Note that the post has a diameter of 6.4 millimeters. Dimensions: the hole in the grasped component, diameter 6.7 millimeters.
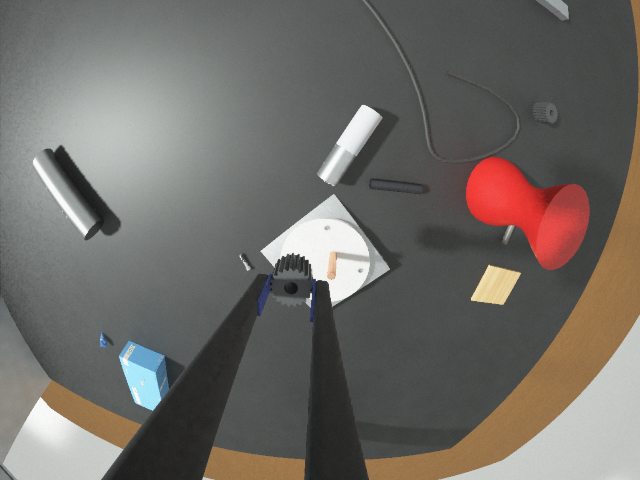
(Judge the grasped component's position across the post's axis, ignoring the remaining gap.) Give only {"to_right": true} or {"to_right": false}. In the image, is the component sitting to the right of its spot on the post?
{"to_right": false}
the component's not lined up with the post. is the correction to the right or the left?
to the right
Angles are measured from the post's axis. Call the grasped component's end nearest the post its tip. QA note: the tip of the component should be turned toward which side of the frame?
Right
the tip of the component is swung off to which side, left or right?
left
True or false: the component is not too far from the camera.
True
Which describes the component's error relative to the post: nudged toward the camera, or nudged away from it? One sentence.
It's nudged toward the camera.
